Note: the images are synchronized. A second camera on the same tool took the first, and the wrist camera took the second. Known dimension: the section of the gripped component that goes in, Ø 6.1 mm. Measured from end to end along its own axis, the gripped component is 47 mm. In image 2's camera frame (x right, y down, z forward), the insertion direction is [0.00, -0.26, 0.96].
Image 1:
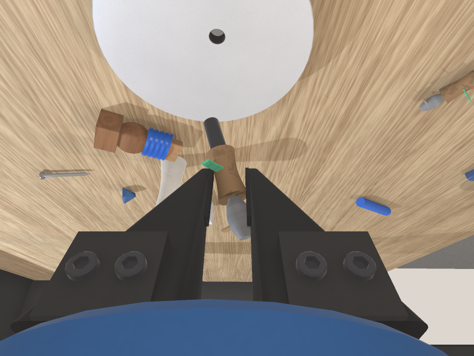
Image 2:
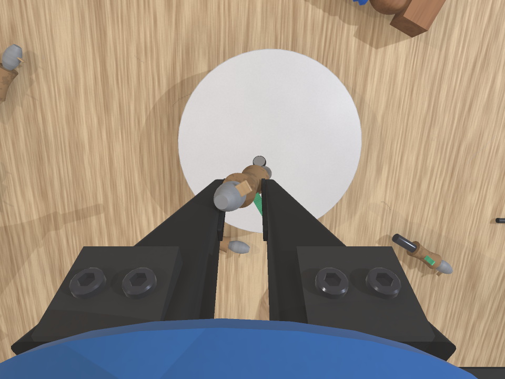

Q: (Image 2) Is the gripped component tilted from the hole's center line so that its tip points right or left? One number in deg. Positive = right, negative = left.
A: 16
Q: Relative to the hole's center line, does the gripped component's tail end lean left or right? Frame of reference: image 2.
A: Left
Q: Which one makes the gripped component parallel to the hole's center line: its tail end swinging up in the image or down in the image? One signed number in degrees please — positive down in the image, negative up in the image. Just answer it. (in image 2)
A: 3
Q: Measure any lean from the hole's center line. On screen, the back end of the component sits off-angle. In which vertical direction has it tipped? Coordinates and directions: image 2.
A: Up
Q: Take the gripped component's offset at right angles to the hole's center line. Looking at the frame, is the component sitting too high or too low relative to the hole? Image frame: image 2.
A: Too high
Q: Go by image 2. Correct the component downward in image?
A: Yes
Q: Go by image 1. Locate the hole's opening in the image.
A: (217, 36)
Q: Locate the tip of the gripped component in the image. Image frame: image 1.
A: (210, 122)
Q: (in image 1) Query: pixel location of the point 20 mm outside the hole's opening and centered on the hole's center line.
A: (215, 65)
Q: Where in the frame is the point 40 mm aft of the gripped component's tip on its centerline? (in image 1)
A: (239, 217)
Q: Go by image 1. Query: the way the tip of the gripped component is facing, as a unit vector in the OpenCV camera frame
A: [-0.27, -0.86, 0.44]
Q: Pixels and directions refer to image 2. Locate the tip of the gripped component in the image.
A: (264, 173)
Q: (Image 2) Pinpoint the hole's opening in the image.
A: (259, 162)
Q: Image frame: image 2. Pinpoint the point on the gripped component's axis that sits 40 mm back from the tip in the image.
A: (230, 195)
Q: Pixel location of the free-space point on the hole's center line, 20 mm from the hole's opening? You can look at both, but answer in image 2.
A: (260, 169)
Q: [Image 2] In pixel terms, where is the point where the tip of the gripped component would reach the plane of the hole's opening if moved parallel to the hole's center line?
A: (261, 155)
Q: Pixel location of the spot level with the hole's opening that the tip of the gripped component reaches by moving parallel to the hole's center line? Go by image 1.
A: (215, 44)
